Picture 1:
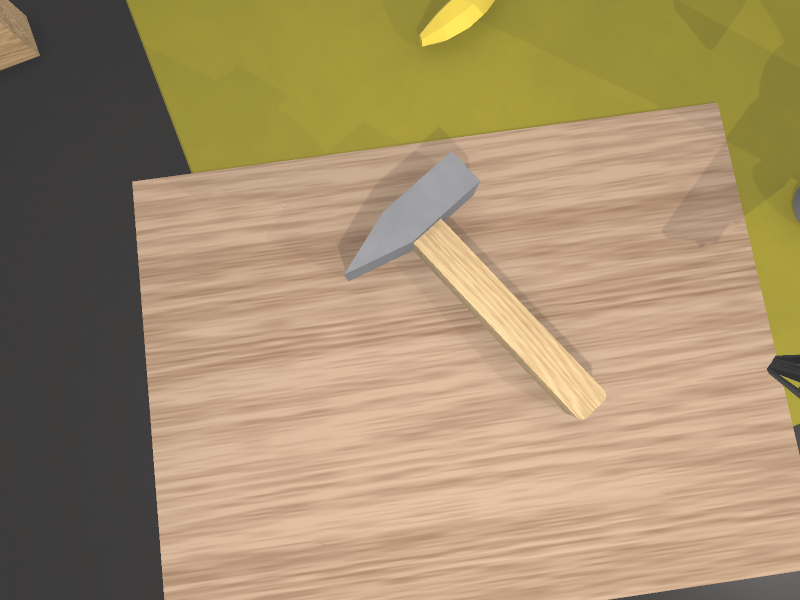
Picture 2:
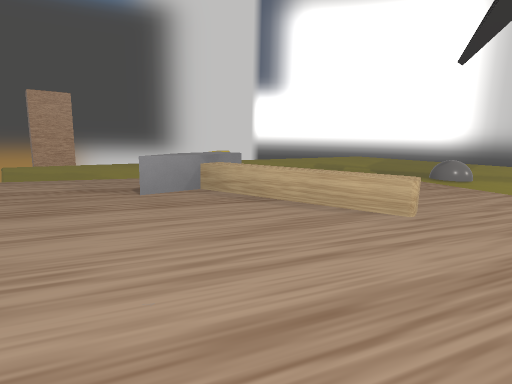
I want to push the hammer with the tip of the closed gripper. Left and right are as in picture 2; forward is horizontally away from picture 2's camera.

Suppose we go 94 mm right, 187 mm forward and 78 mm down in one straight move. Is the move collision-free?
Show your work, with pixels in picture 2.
Path of the gripper's tip: (461, 62) to (434, 154)
Height above the table: 110 mm to 31 mm
Nothing is in the way.
Answer: Yes
